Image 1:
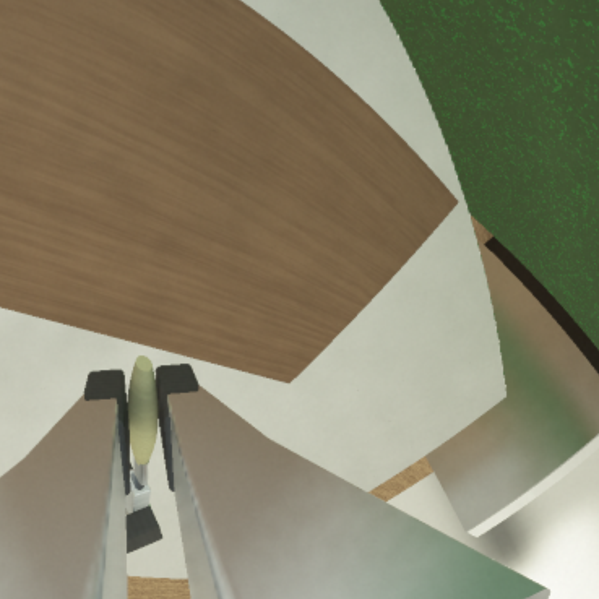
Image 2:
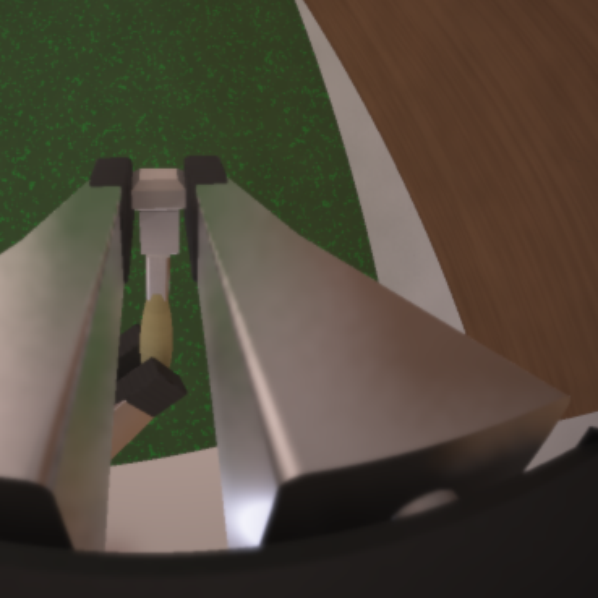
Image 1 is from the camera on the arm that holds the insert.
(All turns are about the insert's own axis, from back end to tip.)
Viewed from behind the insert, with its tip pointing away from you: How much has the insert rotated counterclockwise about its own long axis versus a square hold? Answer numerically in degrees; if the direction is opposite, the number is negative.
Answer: 23
